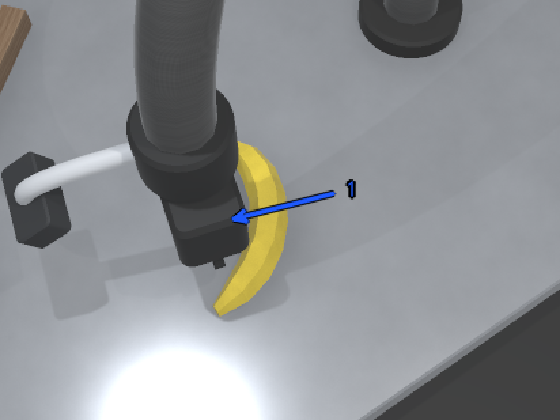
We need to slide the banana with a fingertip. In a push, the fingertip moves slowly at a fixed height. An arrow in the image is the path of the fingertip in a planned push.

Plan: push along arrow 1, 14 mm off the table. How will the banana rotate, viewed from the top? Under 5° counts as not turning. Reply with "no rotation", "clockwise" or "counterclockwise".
counterclockwise
